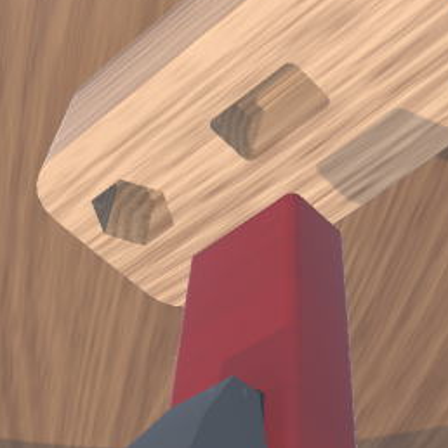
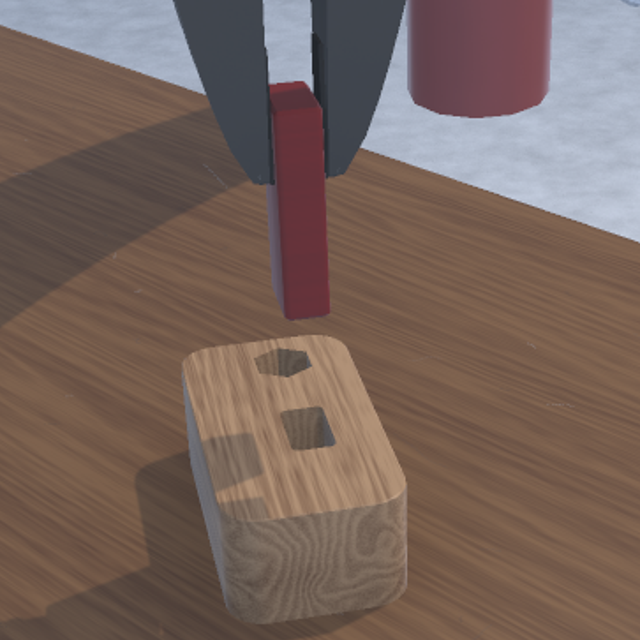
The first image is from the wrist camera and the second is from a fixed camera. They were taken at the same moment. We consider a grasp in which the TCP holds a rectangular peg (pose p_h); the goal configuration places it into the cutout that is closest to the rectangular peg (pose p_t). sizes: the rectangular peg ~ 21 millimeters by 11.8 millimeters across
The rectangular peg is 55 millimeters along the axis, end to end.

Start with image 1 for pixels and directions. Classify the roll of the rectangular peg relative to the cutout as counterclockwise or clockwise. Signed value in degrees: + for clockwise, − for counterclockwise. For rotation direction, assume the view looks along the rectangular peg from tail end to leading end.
0
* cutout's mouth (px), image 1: (269, 113)
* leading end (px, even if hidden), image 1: (265, 245)
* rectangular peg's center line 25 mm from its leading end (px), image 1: (260, 372)
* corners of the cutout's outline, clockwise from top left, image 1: (206, 124), (290, 59), (333, 102), (249, 163)
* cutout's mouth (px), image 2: (307, 428)
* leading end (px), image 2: (301, 302)
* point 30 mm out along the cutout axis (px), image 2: (302, 329)
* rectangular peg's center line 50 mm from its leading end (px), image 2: (291, 113)
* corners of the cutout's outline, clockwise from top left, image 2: (278, 411), (321, 405), (337, 445), (292, 451)
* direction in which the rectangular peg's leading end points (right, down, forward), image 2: [0.03, 0.83, 0.55]
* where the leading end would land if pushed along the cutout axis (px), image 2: (307, 428)
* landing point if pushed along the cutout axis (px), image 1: (269, 113)
